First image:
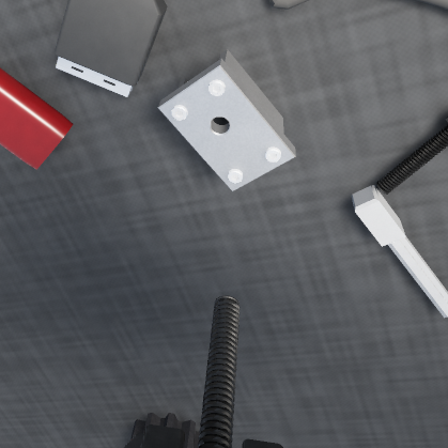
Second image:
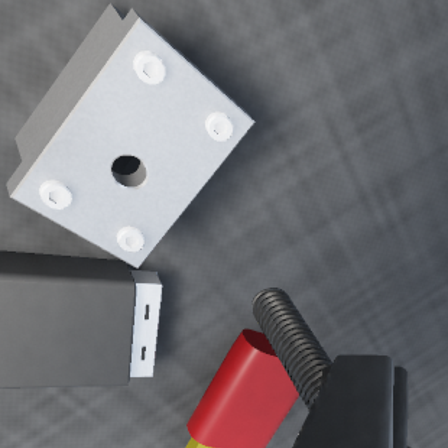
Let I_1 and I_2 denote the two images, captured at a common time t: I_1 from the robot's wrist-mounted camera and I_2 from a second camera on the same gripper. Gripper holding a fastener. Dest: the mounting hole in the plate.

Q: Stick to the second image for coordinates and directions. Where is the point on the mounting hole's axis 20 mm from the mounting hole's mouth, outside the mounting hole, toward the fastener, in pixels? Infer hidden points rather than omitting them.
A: (153, 219)

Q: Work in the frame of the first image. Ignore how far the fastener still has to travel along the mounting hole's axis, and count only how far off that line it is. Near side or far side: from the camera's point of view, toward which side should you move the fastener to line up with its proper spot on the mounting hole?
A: Near side

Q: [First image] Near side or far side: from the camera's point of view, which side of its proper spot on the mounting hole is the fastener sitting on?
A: Far side

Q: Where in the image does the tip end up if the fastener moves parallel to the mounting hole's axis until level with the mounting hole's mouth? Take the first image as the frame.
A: (241, 148)

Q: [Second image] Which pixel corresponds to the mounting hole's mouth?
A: (129, 172)

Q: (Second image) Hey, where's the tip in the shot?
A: (270, 304)

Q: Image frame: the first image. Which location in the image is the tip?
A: (227, 304)

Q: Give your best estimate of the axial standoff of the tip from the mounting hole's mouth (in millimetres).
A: 64.4 mm

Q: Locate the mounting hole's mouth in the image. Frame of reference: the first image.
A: (219, 125)

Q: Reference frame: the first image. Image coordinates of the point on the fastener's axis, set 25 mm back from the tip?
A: (217, 418)

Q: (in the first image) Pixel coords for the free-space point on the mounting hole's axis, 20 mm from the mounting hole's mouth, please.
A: (214, 159)

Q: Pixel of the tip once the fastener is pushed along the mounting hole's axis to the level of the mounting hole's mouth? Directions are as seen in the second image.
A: (161, 127)
